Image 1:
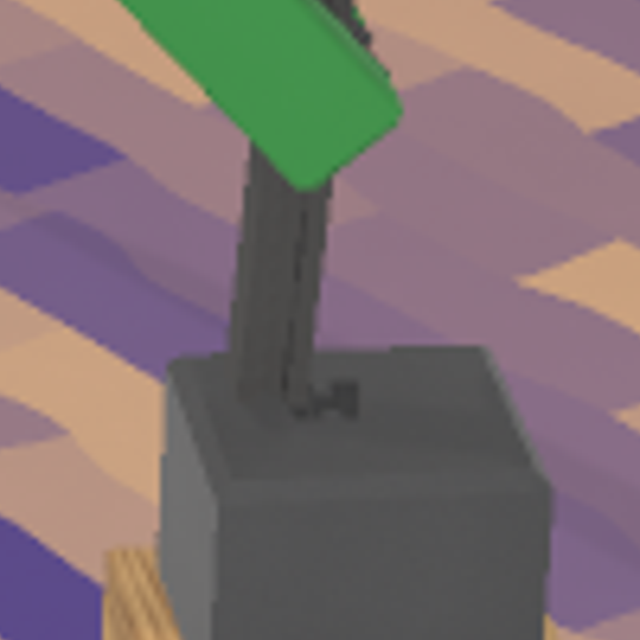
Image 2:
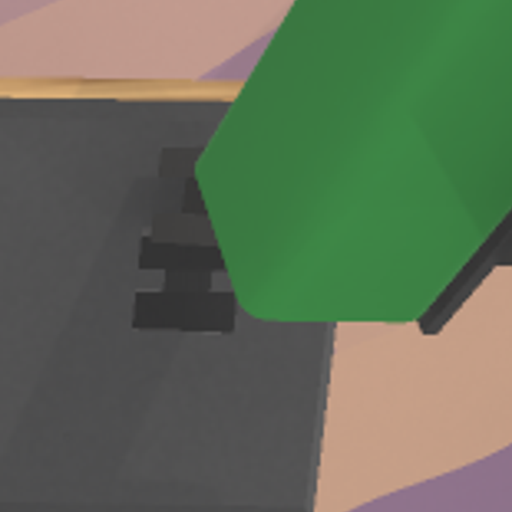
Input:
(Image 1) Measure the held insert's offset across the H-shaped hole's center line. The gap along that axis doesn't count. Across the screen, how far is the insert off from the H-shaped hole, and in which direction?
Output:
6.2 mm to the left
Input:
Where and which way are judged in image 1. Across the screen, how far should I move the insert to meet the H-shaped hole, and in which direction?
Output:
6.2 mm to the right
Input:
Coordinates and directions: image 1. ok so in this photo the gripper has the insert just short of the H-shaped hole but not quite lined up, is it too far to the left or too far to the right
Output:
too far to the left
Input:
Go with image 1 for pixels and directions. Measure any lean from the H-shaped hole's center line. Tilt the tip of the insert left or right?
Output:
Right
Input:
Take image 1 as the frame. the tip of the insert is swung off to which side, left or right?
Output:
left
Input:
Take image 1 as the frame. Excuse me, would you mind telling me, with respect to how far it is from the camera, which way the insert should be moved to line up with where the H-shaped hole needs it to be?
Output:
Farther from the camera
